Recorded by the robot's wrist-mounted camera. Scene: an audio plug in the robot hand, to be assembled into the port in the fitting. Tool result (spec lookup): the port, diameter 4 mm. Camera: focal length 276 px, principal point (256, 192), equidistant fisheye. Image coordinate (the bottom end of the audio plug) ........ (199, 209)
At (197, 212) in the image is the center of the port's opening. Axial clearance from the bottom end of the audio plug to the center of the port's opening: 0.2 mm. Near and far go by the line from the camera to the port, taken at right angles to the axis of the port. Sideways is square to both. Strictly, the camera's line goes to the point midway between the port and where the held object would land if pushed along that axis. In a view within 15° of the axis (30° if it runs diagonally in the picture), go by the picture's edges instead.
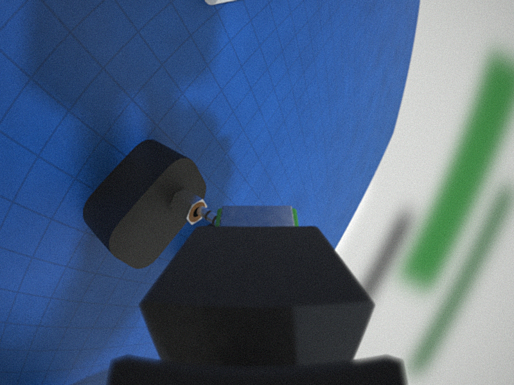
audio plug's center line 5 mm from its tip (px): (209, 216)
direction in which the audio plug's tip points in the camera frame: [-0.80, -0.40, 0.44]
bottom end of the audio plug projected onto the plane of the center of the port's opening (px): (199, 209)

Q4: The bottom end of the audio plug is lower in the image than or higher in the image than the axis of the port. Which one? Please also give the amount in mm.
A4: higher, 1.1 mm

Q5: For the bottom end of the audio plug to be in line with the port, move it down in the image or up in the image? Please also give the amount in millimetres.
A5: down, 1.1 mm

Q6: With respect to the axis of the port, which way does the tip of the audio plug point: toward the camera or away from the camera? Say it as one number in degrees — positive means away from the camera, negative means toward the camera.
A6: 2

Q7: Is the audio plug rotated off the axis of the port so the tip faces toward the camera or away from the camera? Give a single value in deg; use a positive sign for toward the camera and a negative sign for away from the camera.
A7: -2
